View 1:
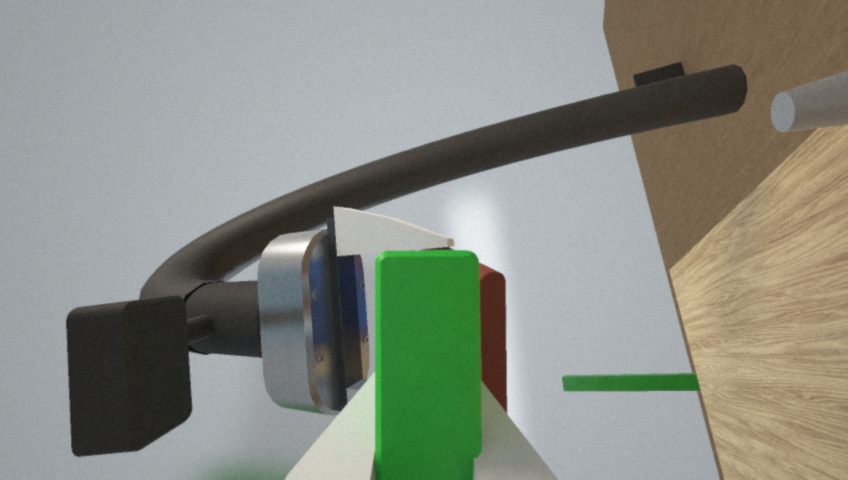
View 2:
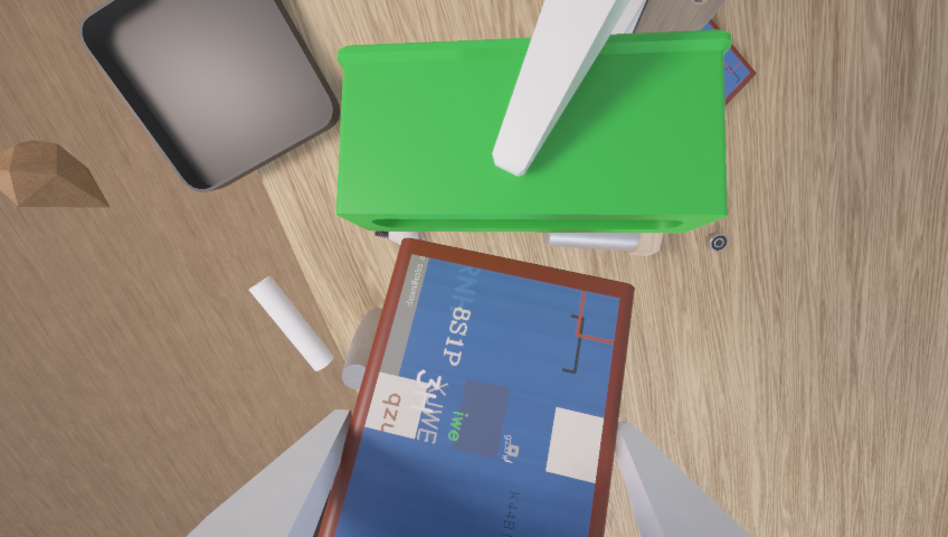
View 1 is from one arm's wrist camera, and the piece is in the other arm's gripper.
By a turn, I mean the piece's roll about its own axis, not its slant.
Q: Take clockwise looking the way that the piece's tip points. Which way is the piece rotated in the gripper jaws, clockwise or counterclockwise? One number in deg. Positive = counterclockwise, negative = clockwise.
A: 0
